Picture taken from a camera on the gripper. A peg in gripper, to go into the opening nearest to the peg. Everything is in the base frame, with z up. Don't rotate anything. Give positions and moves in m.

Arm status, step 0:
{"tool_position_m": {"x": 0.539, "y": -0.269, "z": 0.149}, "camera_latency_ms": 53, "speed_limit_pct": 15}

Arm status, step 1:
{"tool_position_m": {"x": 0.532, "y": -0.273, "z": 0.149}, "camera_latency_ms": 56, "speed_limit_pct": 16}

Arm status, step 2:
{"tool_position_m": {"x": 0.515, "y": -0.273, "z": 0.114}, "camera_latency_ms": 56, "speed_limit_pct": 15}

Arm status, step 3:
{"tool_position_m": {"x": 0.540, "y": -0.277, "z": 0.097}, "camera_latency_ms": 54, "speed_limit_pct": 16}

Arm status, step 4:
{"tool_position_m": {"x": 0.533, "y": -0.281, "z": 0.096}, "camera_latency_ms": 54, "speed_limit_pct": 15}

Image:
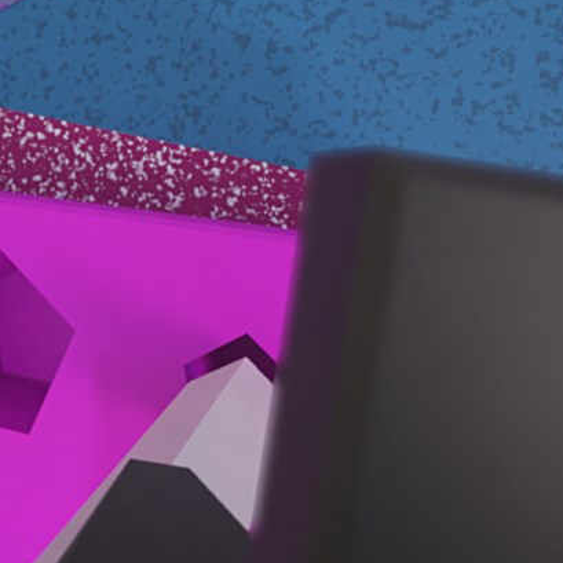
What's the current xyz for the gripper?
{"x": 0.533, "y": -0.281, "z": 0.096}
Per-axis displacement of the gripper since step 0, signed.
{"x": -0.006, "y": -0.012, "z": -0.053}
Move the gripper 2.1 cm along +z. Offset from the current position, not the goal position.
{"x": 0.000, "y": 0.000, "z": 0.021}
